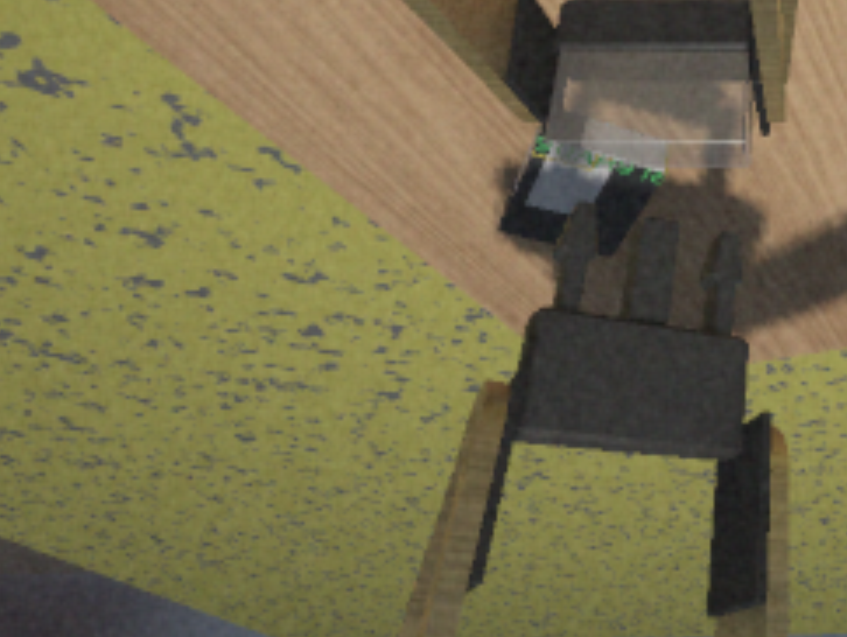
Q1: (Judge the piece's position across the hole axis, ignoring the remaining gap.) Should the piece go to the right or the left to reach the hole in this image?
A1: The left
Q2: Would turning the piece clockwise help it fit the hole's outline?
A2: No.
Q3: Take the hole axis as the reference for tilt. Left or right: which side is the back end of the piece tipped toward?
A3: Left
